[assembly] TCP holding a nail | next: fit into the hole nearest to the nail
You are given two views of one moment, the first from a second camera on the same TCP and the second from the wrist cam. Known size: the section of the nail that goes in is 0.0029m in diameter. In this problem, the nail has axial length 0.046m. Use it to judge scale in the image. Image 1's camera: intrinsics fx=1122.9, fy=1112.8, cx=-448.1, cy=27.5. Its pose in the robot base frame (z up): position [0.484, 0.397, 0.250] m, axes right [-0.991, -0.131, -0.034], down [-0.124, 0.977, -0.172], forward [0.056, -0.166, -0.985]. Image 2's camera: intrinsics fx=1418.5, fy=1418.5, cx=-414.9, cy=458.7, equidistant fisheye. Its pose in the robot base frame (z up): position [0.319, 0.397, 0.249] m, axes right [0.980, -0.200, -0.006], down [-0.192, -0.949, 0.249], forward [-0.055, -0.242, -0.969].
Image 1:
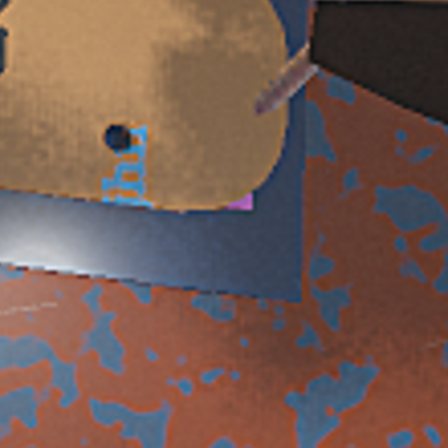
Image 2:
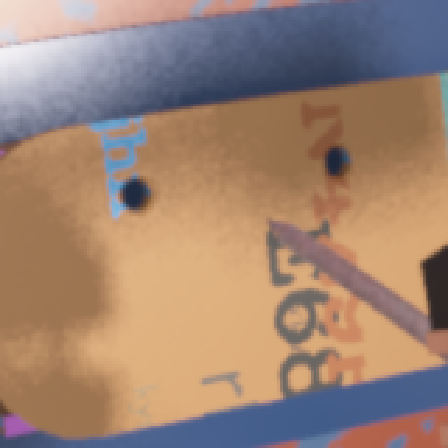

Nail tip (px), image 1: [254, 114]
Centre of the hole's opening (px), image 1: [119, 137]
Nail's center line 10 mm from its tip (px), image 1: [285, 83]
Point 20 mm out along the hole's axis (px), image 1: [179, 128]
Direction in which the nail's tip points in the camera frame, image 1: [0.13, 0.48, 0.87]
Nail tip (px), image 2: [267, 221]
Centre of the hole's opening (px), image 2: [137, 195]
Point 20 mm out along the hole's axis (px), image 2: [191, 206]
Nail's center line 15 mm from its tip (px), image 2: [342, 271]
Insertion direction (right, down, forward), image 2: [0.01, -0.25, 0.97]
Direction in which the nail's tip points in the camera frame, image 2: [-0.19, -0.50, 0.84]
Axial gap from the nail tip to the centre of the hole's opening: 41.4 mm
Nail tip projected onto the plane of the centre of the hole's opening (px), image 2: [142, 194]
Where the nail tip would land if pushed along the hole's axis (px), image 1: [115, 137]
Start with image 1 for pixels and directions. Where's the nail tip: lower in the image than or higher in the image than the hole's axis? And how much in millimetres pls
Higher, 0.2 mm
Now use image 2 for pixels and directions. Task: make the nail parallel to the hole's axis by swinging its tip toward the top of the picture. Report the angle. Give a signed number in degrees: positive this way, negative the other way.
-14
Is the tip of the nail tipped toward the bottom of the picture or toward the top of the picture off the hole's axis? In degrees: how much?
Up, 14°
